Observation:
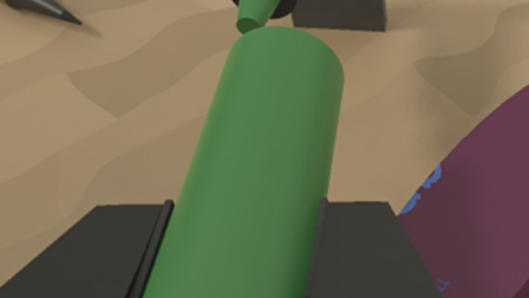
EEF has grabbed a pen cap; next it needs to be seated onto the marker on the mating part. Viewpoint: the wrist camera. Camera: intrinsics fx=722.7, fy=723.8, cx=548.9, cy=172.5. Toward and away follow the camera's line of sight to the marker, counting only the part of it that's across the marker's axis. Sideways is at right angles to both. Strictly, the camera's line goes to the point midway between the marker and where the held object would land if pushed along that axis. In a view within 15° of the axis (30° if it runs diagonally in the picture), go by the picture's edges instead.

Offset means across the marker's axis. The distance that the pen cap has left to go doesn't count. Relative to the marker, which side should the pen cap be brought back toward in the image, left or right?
Left
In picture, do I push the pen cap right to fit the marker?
No
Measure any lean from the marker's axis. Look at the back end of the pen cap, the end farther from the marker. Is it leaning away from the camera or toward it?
Toward it
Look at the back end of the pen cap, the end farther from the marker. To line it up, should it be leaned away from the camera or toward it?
Away
